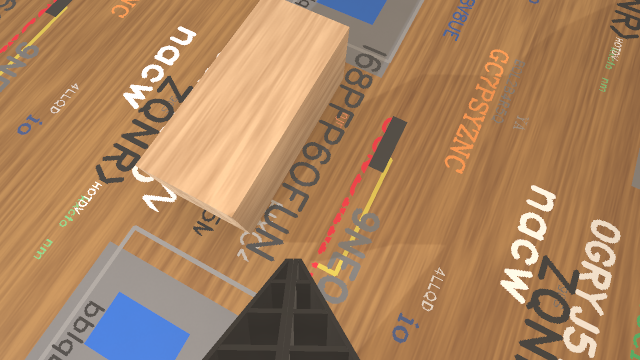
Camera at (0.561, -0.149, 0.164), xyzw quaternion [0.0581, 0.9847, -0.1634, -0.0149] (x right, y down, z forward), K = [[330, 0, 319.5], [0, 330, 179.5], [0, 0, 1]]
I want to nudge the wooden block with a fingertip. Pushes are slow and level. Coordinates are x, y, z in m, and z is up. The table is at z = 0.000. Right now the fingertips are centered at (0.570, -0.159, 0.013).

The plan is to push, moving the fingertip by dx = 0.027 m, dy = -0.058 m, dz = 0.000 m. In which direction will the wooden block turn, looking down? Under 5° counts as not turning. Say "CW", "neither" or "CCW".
CW

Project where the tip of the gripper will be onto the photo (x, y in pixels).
(227, 157)

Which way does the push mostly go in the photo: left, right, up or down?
up

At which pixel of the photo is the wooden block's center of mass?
(258, 113)

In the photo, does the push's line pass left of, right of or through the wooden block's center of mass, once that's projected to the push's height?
Left of it
